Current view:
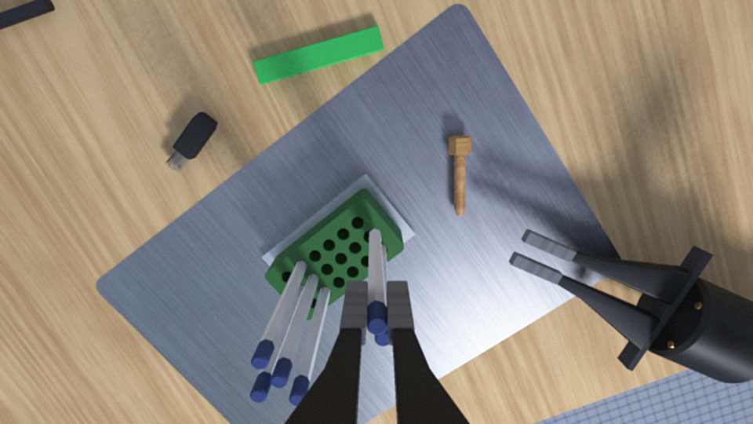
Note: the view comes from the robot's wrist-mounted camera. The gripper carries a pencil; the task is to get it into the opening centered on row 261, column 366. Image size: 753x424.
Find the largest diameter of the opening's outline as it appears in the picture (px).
12

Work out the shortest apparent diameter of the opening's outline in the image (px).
11

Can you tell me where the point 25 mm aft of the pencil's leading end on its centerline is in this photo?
[375, 237]

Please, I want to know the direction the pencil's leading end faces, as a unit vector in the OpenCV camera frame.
[-0.01, -0.22, 0.98]

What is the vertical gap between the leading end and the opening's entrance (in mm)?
2.1

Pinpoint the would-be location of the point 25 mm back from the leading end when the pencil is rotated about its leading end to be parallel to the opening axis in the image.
[374, 239]

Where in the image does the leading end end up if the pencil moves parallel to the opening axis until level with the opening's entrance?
[374, 227]

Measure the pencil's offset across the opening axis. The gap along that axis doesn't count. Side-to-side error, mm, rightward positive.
5.1 mm

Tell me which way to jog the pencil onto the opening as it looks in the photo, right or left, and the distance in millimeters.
Left, 5.1 millimeters

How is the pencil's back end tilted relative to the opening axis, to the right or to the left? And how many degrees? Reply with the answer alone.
0°

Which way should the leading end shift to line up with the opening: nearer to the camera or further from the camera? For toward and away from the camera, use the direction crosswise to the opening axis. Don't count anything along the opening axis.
Further

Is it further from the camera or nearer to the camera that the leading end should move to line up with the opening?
Further

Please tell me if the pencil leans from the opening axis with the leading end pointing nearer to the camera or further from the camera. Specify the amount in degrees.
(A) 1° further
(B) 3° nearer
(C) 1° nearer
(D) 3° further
D
